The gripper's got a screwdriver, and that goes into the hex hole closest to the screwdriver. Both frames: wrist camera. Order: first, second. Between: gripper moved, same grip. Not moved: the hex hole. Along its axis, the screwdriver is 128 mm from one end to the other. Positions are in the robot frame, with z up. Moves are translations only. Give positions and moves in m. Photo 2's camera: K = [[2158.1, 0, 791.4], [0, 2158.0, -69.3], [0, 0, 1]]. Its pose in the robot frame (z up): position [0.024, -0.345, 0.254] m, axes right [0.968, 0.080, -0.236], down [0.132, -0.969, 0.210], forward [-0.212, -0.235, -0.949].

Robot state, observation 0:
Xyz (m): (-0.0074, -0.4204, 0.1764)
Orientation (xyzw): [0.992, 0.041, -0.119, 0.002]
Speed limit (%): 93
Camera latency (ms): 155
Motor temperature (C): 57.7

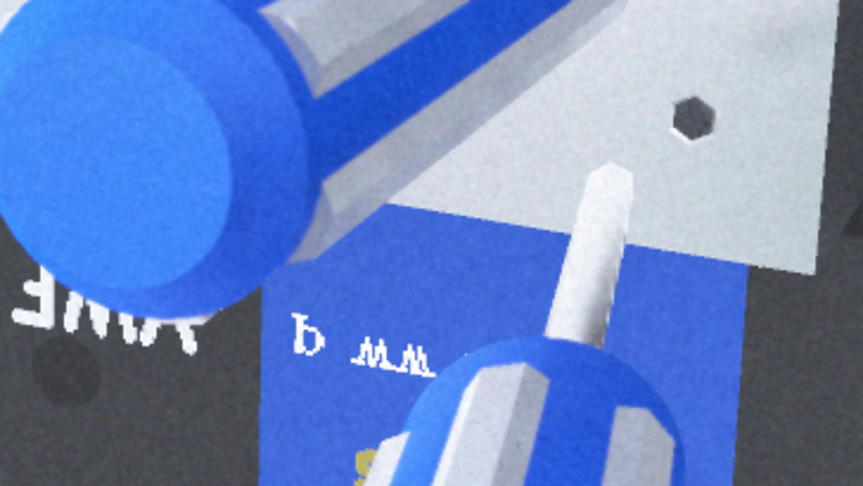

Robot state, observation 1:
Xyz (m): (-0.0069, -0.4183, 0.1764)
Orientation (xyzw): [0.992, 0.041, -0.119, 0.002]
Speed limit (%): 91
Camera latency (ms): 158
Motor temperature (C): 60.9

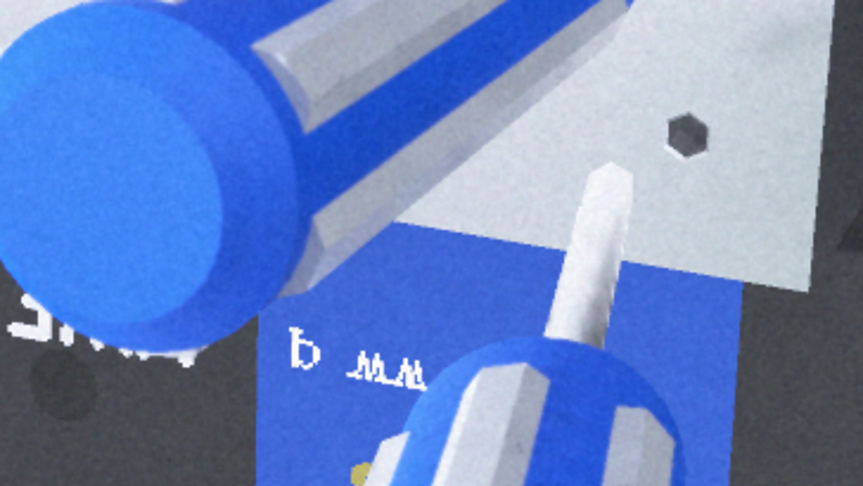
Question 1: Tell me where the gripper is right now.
(-0.0069, -0.4183, 0.1764)
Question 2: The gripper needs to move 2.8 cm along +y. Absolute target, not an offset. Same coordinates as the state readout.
(-0.0069, -0.3903, 0.1764)
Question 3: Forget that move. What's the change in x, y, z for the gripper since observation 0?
(0.0005, 0.0021, 0.0000)
